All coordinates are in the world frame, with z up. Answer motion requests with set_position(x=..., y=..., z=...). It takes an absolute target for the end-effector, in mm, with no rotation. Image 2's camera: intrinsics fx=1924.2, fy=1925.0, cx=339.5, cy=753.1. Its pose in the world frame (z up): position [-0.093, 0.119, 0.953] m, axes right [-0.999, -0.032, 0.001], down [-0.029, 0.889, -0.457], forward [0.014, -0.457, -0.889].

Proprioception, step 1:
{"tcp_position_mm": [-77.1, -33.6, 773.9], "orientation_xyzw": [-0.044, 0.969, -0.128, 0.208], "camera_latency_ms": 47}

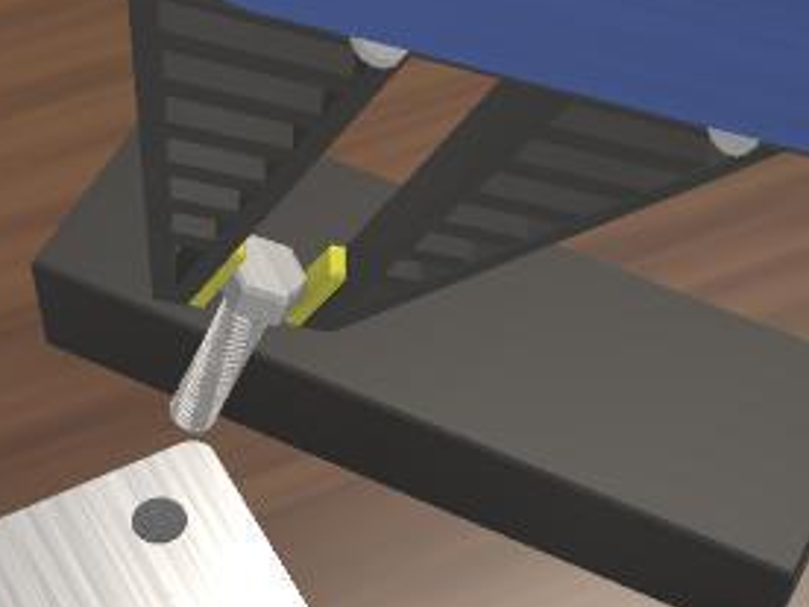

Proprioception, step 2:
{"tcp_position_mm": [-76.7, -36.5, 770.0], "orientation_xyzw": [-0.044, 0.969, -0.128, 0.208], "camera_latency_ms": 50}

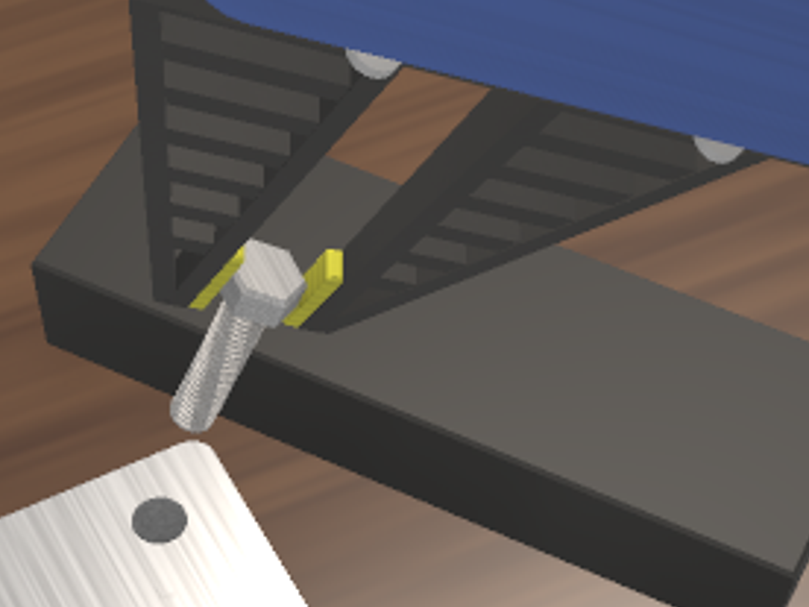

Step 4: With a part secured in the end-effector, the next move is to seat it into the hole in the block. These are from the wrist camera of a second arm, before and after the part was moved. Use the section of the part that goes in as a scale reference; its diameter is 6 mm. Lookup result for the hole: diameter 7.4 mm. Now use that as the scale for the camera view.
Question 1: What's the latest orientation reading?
[-0.044, 0.969, -0.128, 0.208]

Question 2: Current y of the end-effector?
-36.5

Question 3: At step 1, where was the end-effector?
[-77.1, -33.6, 773.9]
